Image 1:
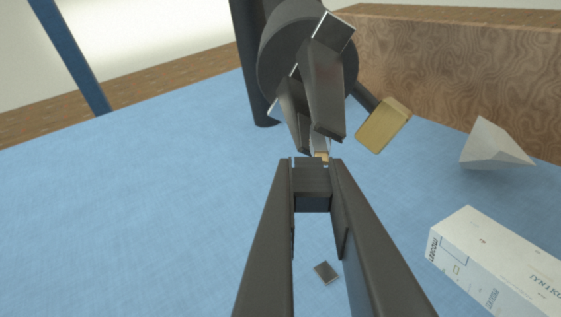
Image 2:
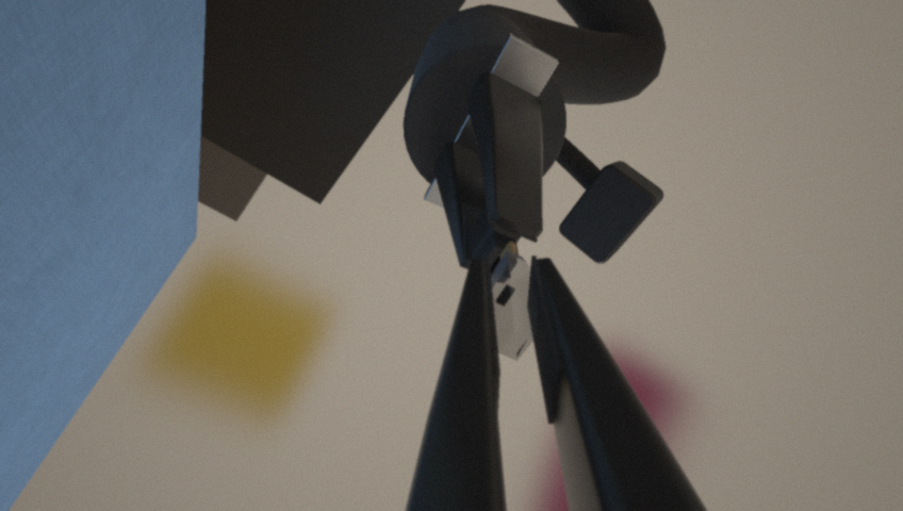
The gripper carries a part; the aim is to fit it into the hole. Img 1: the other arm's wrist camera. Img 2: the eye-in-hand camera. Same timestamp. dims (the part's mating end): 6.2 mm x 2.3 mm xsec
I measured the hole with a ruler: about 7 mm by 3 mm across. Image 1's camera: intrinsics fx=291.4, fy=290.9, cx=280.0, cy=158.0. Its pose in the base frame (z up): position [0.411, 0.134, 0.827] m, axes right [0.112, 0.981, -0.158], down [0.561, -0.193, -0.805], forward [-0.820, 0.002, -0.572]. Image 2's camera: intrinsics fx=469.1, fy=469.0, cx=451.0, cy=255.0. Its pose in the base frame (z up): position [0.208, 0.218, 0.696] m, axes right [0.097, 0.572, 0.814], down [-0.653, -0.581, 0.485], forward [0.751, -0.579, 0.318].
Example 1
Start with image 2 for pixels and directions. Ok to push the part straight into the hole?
Not yet. Tilt the part's rear end 2° to the right and 8° further from the camera, pivoting on its tip. Move the part 3.5 mm to the left and 5.2 mm further from the camera. Then guide it straight in.

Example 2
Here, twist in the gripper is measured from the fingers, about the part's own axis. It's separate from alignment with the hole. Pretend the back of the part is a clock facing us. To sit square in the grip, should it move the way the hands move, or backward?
It should move backward, 29°.
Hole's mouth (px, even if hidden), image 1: [307, 163]
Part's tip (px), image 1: [321, 163]
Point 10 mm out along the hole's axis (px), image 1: [305, 150]
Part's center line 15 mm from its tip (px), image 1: [320, 146]
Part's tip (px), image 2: [507, 250]
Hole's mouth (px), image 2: [497, 265]
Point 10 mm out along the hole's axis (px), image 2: [500, 287]
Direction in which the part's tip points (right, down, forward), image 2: [0.07, -0.49, 0.87]
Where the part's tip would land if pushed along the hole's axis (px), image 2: [507, 249]
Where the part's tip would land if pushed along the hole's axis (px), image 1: [322, 163]

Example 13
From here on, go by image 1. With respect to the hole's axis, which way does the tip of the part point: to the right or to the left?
Left

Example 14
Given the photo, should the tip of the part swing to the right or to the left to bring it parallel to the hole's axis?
Right
